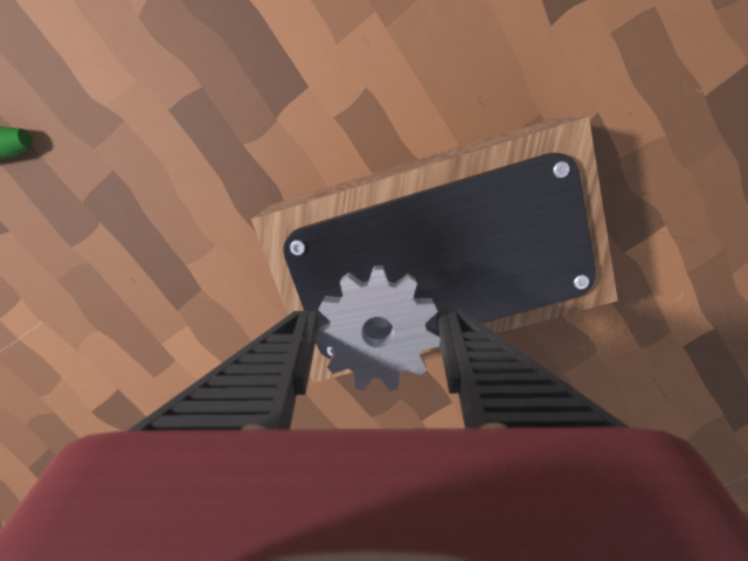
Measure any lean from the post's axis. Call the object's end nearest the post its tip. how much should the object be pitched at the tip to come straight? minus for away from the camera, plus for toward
+8°
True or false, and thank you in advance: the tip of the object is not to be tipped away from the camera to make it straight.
True
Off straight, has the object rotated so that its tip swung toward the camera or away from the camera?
Away from the camera
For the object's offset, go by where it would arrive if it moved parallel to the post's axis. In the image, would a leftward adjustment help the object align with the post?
No
